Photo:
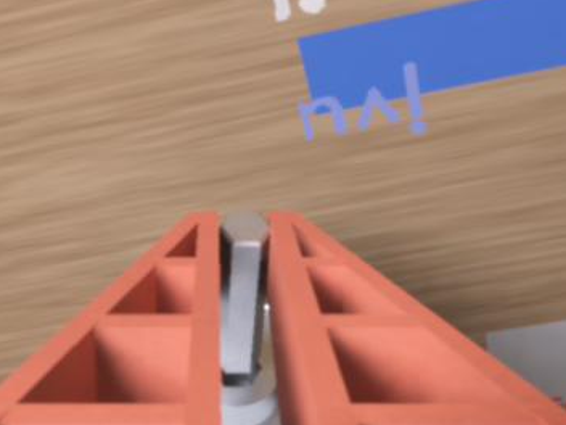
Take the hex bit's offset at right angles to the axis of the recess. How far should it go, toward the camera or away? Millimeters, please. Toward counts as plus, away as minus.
+1 mm
